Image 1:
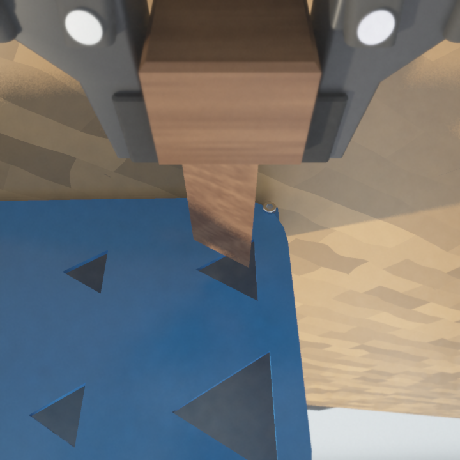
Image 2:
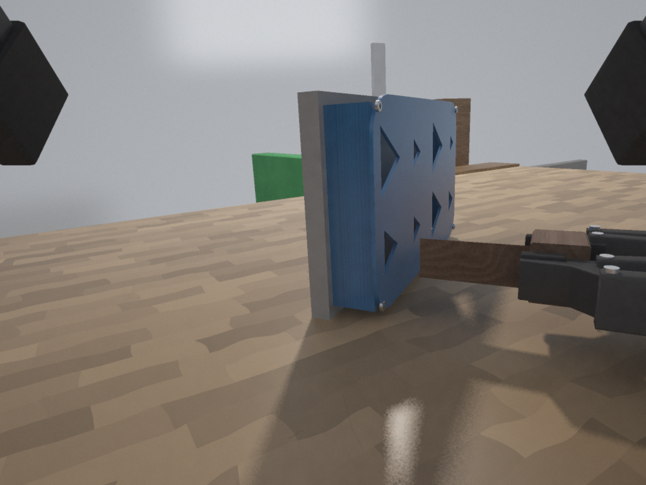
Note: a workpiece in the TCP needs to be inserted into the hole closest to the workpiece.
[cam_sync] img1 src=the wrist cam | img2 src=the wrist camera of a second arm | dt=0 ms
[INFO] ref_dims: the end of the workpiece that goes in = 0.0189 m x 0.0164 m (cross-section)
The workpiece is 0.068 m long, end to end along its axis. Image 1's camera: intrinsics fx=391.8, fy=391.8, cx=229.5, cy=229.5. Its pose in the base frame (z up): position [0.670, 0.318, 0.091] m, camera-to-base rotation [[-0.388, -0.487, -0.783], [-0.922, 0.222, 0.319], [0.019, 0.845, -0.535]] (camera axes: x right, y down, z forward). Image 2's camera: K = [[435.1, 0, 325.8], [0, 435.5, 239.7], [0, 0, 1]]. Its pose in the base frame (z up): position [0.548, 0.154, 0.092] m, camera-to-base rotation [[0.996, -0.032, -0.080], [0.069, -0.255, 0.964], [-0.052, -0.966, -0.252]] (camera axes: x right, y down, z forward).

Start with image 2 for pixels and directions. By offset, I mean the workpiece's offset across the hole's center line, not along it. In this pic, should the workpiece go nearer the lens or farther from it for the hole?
Nearer
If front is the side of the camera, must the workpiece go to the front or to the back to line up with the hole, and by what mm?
To the front, 2.4 mm.
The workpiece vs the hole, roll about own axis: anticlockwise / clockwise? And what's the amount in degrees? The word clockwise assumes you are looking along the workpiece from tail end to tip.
1° clockwise
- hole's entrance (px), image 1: (235,268)
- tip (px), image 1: (230,239)
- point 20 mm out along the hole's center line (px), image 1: (236,237)
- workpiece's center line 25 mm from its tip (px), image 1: (230,187)
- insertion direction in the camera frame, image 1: [0.00, 0.53, 0.85]
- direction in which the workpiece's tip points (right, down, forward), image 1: [0.00, 0.53, 0.85]
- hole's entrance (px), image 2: (389,250)
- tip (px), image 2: (422,255)
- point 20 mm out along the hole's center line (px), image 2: (429,253)
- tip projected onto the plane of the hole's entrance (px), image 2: (390,252)
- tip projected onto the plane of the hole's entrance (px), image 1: (230,264)
